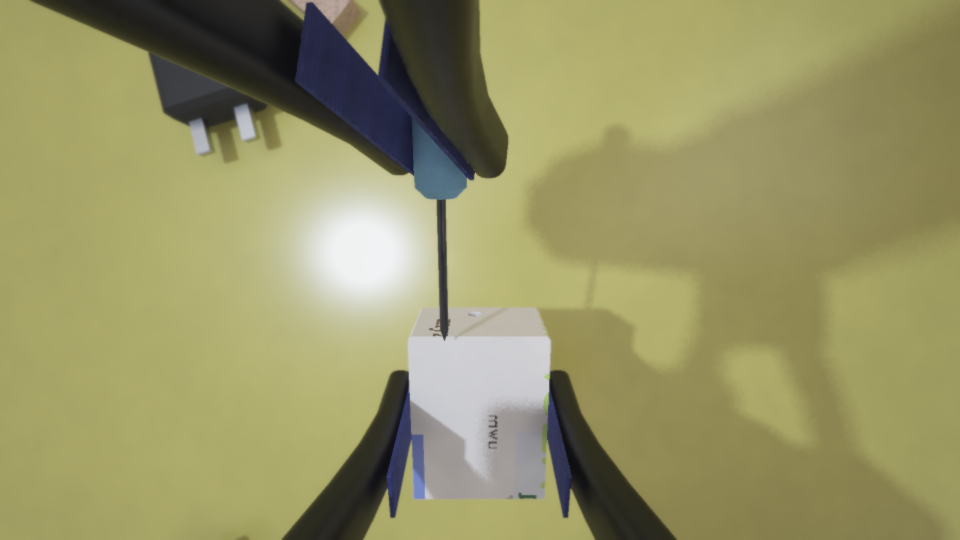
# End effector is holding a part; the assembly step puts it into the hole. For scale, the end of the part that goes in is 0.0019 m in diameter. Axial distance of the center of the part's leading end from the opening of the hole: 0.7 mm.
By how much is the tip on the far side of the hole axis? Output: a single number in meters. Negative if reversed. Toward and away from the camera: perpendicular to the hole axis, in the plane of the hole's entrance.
-0.0211

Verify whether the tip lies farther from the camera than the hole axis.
no

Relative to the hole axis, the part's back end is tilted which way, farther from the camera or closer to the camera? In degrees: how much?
5 degrees closer

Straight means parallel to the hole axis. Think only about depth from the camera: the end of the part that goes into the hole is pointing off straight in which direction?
Away from the camera

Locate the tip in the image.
(444, 340)

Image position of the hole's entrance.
(474, 313)

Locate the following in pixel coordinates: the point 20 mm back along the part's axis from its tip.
(442, 251)

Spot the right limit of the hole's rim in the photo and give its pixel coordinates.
(480, 313)

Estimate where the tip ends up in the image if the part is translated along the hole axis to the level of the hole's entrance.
(444, 343)
